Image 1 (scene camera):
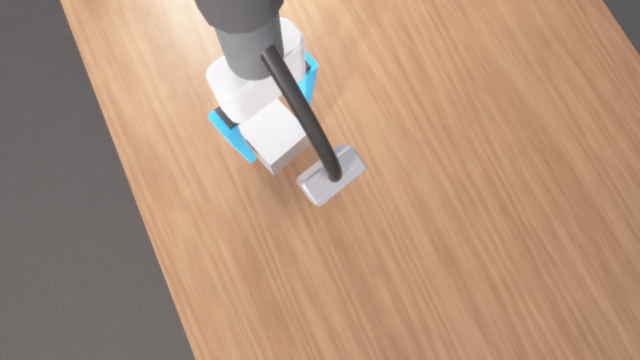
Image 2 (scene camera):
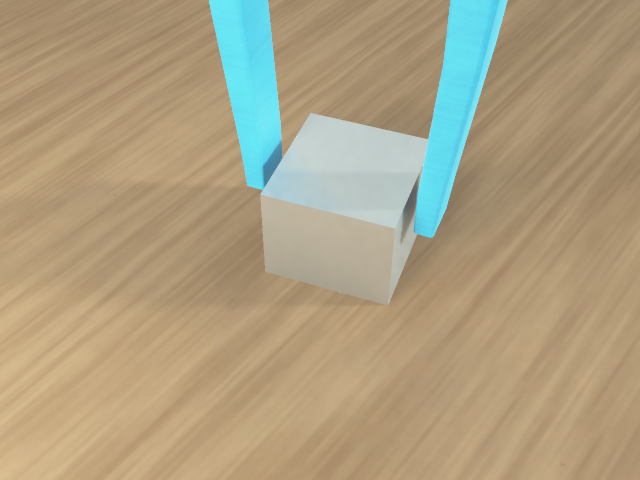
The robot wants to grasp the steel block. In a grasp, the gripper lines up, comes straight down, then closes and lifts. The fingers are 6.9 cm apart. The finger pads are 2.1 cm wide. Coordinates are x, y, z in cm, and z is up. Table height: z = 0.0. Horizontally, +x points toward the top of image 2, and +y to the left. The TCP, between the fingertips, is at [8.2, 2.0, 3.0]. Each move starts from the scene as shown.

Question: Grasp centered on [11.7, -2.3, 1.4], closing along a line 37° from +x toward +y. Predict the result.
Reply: The fingers miss it, and close on air.

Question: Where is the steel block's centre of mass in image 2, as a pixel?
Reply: [348, 206]

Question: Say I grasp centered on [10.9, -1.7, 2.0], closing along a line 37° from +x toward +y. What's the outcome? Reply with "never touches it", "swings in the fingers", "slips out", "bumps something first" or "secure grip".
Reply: slips out

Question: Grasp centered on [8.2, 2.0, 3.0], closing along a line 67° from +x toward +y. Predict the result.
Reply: It's held firmly, and lifts cleanly.

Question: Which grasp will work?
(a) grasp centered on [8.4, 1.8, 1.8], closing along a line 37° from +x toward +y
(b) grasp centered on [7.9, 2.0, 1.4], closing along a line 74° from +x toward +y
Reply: (b)

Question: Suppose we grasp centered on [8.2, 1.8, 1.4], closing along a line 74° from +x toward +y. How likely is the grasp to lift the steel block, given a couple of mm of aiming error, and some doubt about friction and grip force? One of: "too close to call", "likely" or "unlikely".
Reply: likely

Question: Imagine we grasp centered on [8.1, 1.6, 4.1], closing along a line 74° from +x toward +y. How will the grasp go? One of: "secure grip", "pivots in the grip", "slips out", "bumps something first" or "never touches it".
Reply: secure grip

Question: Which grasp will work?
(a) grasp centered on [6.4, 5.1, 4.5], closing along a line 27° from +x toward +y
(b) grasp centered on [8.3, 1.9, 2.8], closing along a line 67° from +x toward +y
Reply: (b)
